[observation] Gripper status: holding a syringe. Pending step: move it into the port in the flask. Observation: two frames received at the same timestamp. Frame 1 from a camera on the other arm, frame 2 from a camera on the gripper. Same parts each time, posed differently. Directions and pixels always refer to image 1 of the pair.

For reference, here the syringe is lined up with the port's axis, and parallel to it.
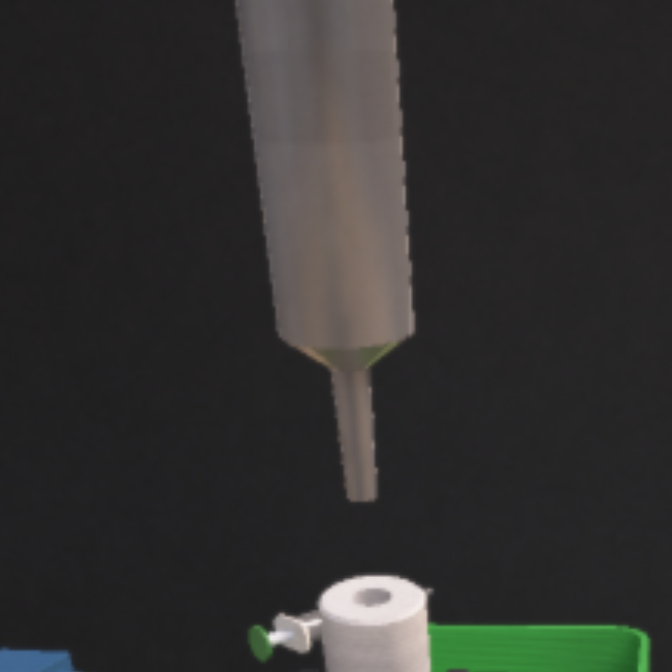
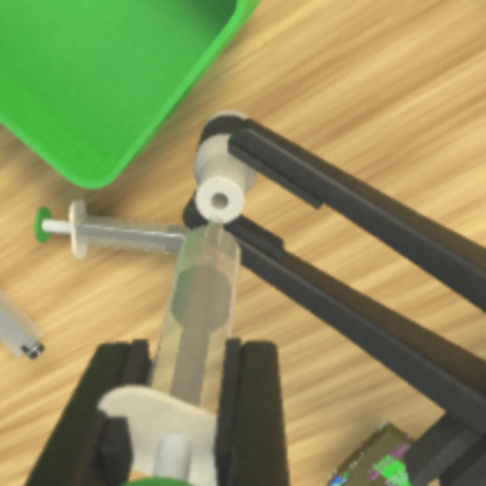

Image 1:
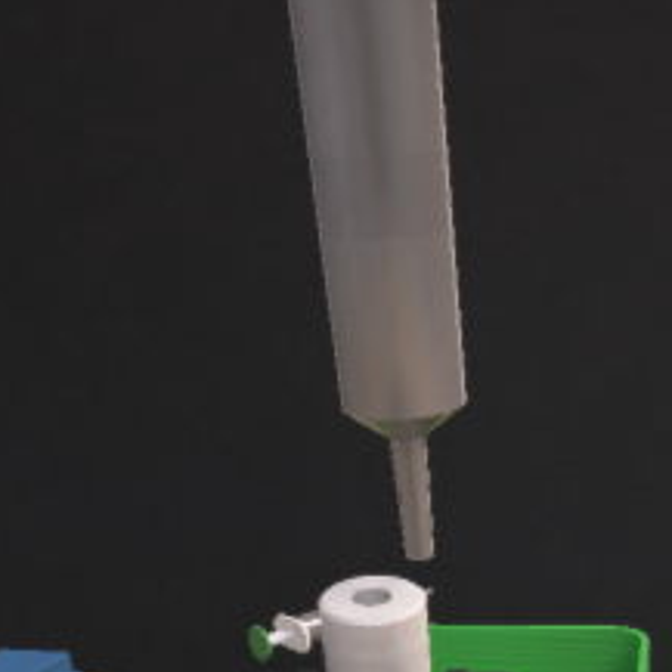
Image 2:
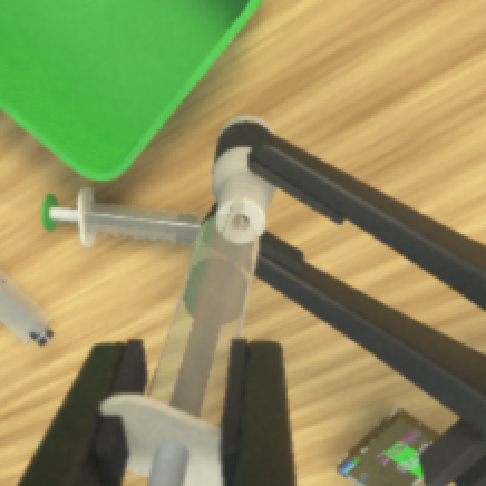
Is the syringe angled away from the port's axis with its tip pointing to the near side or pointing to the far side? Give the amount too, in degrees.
4° to the near side

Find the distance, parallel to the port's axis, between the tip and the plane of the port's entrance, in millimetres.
3.0 mm

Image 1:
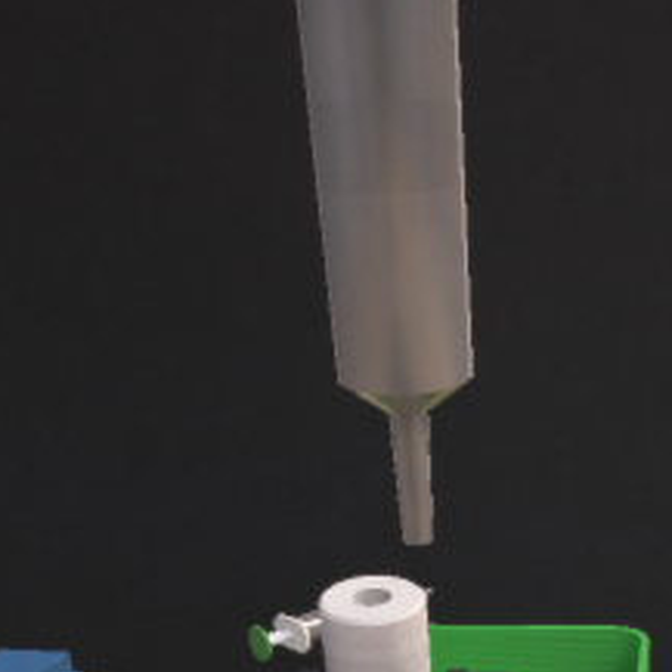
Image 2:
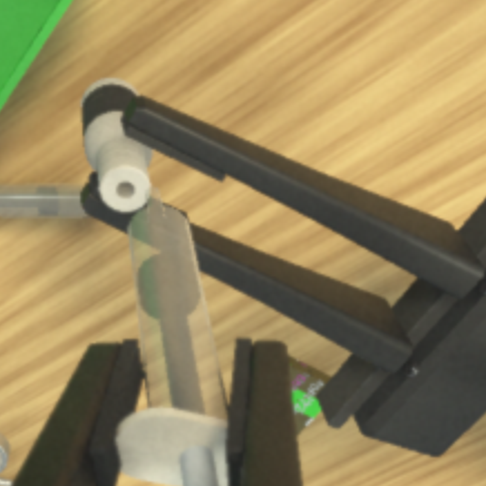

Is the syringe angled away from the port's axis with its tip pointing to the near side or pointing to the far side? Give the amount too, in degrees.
1° to the near side

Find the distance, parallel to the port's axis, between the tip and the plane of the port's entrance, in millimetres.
7.5 mm

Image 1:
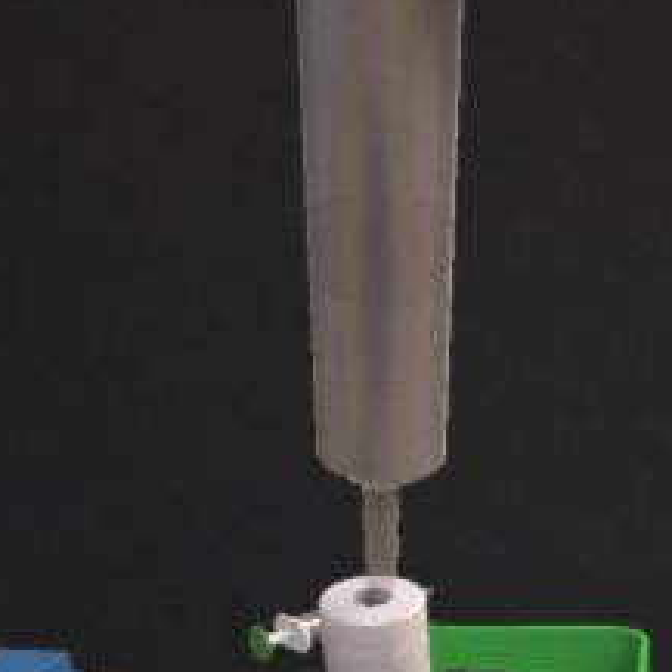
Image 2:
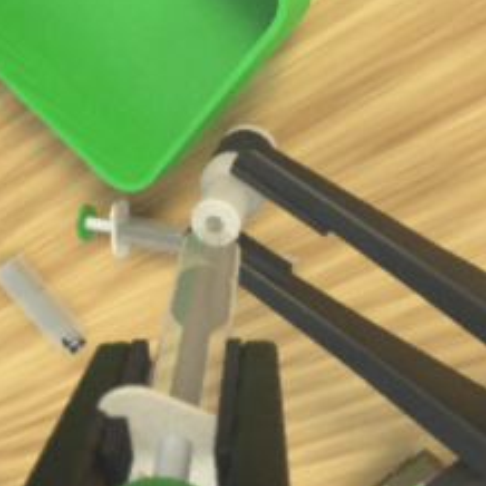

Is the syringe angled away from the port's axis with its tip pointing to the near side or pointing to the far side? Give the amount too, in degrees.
7° to the far side

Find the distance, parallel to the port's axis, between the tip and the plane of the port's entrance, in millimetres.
0.4 mm

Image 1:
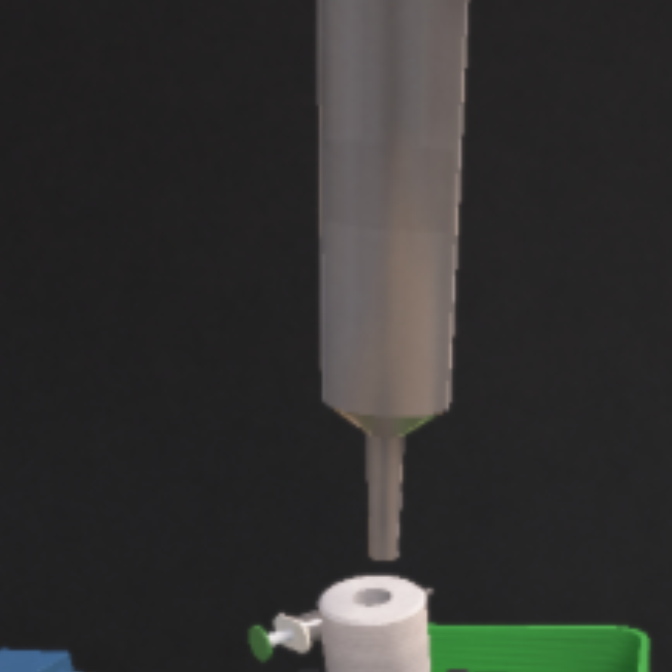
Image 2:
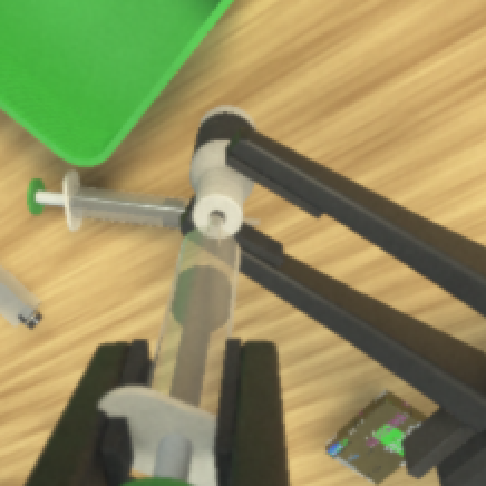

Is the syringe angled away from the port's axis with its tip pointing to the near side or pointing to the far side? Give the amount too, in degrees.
3° to the near side

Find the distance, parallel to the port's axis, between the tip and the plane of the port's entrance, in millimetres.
4.2 mm
